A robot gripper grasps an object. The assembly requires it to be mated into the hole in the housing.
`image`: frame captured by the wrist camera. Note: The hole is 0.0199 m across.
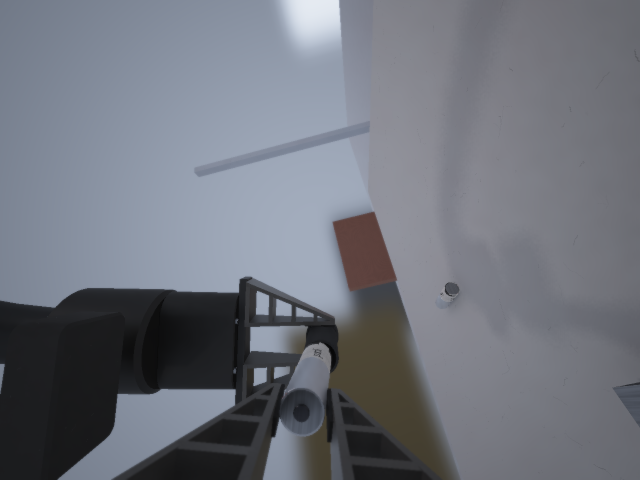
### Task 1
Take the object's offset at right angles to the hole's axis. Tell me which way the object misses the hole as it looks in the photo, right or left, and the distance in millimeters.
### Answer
Left, 2.3 millimeters
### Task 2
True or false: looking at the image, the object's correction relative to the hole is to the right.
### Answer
True
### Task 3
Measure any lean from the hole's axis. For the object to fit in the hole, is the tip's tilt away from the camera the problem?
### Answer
Yes
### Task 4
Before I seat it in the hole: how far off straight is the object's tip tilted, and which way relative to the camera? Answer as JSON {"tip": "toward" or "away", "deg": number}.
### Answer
{"tip": "away", "deg": 3.2}
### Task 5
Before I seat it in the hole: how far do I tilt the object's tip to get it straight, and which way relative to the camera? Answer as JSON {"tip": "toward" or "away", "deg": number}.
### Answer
{"tip": "toward", "deg": 3.2}
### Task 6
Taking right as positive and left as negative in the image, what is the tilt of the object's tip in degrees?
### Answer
3.2°
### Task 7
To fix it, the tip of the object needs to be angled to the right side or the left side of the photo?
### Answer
It needs to be angled to the left side.
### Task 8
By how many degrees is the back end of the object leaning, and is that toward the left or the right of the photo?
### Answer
3.2°, toward the left.
